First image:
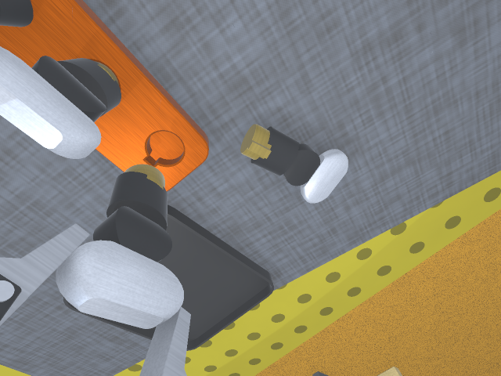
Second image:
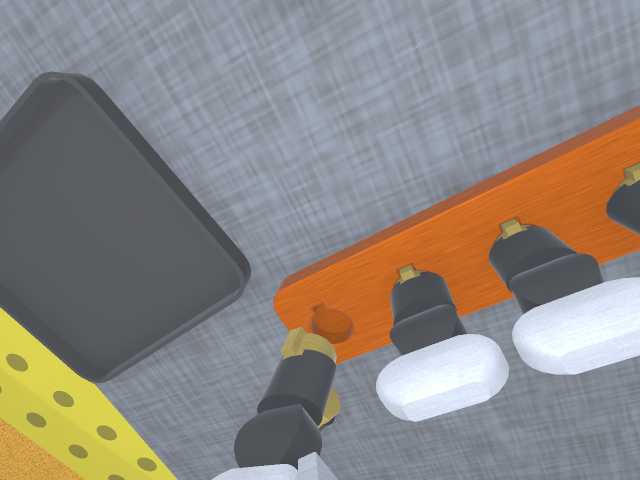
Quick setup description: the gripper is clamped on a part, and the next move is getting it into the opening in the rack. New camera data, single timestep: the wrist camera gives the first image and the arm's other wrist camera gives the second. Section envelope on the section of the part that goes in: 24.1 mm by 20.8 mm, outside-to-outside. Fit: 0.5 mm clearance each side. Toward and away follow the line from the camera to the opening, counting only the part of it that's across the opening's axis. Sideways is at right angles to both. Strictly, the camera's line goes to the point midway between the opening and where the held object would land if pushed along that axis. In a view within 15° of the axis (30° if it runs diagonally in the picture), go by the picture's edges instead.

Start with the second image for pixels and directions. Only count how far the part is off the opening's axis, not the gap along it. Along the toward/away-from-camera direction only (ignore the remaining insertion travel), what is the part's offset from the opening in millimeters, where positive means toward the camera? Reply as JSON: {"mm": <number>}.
{"mm": 8}
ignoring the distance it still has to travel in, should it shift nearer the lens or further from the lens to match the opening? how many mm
further from the lens, 8 mm
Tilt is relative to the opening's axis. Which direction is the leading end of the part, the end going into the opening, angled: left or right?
right
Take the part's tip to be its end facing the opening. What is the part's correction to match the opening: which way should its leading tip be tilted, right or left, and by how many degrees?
Left, 8 degrees
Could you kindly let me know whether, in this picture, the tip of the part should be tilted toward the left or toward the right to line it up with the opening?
The tip should be tilted toward the left.
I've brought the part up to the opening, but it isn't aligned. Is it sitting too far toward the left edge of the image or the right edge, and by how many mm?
The left edge, 7 mm
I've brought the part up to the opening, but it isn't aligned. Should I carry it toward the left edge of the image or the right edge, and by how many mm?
The right edge, 7 mm
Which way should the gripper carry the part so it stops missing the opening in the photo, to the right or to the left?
It should carry it to the right.
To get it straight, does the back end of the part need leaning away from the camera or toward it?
Toward the camera
